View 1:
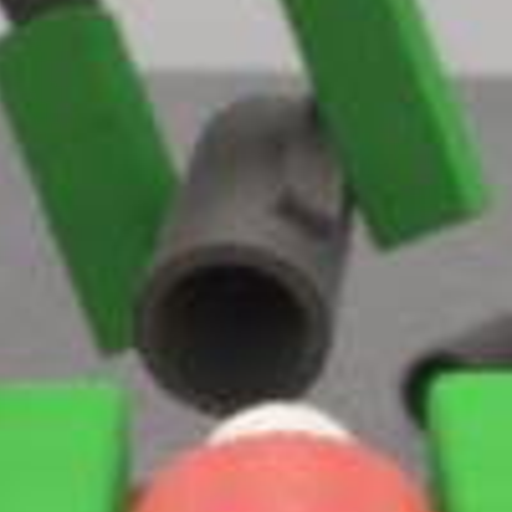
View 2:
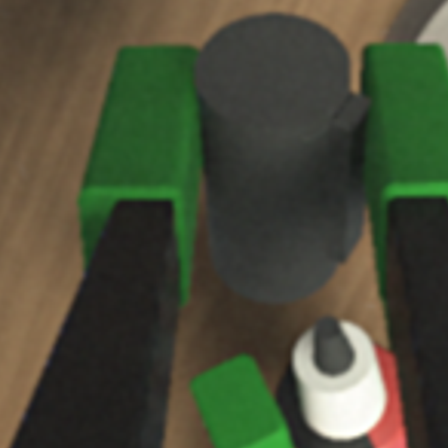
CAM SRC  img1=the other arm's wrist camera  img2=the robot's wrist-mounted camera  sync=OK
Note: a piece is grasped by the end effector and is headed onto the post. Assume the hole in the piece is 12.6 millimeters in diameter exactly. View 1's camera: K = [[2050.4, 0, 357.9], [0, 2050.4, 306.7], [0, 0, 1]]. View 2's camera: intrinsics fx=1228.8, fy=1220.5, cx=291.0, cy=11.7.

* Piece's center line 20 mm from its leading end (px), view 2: [274, 143]
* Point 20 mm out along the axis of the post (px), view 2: [308, 242]
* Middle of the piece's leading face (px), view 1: [231, 334]
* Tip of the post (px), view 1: [278, 425]
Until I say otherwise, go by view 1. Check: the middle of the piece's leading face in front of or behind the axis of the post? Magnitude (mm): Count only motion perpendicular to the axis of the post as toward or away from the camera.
1.9 mm behind
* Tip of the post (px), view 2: [327, 327]
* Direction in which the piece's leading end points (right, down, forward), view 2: [0.00, 0.70, 0.71]
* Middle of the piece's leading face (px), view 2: [276, 246]
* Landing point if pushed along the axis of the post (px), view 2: [297, 328]
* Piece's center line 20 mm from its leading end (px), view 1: [260, 229]
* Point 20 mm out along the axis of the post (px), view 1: [276, 310]
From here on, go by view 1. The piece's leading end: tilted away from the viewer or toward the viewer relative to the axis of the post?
Away
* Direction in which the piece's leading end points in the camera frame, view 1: [-0.07, 0.45, -0.89]
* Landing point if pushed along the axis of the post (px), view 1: [228, 448]
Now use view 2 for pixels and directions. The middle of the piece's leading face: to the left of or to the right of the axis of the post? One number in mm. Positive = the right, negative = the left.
-3.9
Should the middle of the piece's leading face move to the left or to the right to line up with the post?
Right
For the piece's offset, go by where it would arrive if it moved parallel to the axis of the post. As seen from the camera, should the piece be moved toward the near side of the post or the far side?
near
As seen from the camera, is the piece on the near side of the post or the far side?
far
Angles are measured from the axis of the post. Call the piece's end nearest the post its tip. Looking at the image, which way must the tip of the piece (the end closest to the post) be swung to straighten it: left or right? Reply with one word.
right
